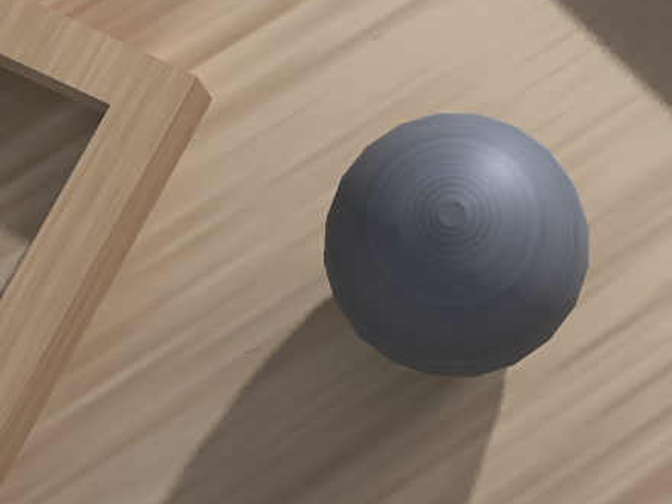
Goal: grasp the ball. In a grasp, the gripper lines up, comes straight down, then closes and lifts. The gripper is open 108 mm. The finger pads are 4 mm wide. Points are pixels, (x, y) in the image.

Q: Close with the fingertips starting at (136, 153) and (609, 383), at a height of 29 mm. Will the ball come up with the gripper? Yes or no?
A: Yes
